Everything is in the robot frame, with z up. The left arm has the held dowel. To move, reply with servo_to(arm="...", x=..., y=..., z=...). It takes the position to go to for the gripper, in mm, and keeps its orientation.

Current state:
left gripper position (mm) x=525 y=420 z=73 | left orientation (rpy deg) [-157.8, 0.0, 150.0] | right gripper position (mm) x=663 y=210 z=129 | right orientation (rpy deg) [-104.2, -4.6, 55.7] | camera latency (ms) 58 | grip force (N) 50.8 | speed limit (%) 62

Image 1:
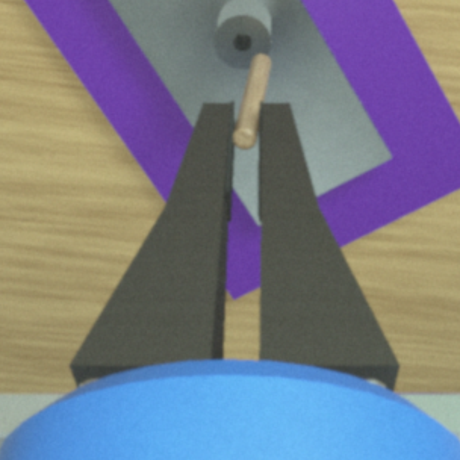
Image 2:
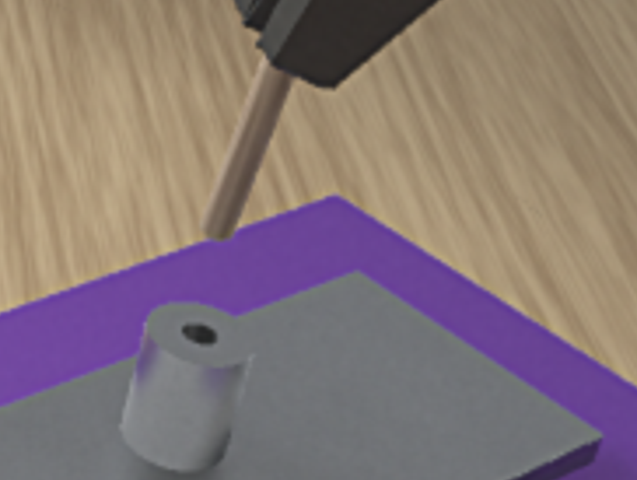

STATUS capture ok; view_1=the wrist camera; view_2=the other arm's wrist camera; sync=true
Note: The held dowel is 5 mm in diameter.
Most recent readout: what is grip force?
50.8 N
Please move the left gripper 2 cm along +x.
servo_to(arm="left", x=545, y=420, z=73)
